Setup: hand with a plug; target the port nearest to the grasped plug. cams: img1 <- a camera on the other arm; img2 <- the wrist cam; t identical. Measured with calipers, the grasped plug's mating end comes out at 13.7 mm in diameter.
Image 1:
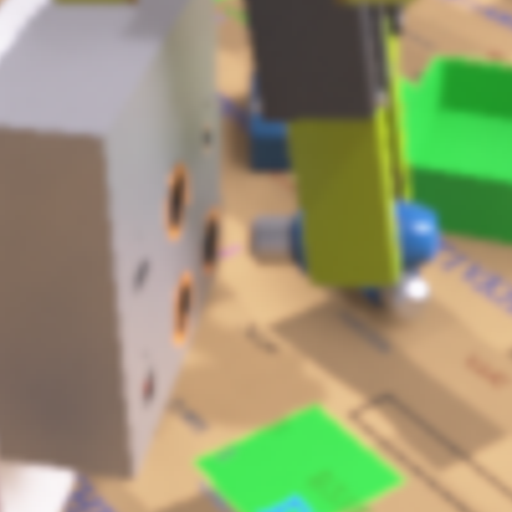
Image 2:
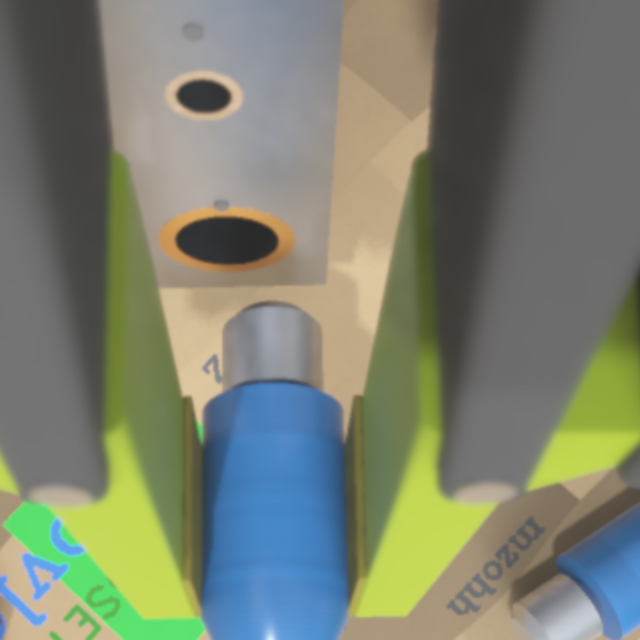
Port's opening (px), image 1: [210, 240]
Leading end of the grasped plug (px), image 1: [251, 240]
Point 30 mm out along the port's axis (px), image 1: [322, 251]
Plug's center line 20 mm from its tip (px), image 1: [324, 239]
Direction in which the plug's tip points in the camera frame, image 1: [-0.97, 0.05, 0.24]
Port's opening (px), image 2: [227, 241]
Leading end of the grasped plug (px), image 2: [272, 319]
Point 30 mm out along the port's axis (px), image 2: [230, 460]
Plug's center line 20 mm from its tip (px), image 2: [273, 457]
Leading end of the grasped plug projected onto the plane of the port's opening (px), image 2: [271, 249]
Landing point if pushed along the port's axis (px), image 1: [215, 237]
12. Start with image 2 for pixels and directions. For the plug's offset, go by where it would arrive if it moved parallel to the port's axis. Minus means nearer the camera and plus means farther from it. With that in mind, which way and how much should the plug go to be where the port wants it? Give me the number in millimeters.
-2.3 mm
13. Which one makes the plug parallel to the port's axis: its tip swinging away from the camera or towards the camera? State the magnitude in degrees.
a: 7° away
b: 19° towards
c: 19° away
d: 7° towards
d
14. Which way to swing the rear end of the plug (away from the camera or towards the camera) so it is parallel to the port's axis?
Away
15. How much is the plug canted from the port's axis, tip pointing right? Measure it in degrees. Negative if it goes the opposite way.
1
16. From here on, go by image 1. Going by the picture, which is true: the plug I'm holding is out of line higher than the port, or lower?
higher
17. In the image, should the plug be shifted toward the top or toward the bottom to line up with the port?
Toward the bottom
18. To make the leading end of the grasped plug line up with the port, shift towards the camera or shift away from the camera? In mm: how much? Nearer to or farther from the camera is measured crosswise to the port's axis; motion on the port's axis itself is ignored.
6.3 mm towards
